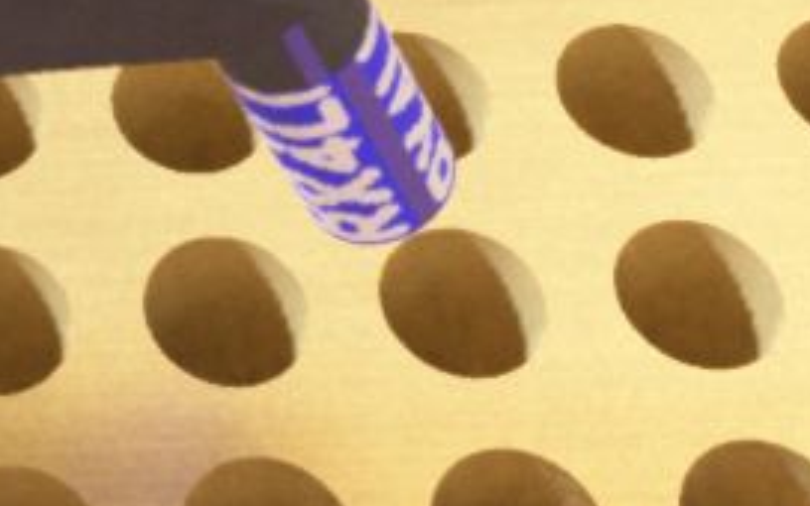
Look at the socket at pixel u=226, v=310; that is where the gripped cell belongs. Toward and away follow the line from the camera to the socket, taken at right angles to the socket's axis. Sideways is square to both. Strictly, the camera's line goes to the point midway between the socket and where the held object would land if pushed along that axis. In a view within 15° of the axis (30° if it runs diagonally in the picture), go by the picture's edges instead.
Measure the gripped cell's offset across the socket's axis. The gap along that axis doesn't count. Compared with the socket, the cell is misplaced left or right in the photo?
Right
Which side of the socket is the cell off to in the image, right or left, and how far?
Right, 7.2 mm
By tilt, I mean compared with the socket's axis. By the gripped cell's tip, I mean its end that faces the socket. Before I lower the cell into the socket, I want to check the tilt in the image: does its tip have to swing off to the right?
No
